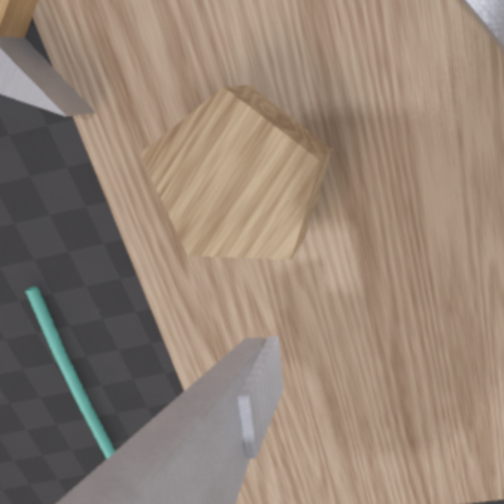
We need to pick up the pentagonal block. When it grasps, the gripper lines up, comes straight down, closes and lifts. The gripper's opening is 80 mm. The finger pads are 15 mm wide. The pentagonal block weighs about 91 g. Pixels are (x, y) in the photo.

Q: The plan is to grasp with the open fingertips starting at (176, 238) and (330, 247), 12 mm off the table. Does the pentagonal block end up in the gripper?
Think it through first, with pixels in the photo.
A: Way in: clear.
The fingers overlap it by 25 mm from their tips.
Width at the pads: 52 mm
Once gripped, the pads press on it about 20° from head-on.
Weight: about 91 g
Center of mass: (244, 178), 33 mm horizontally from the middle of where it's gripped
The pads can hold that.
Answer: Yes
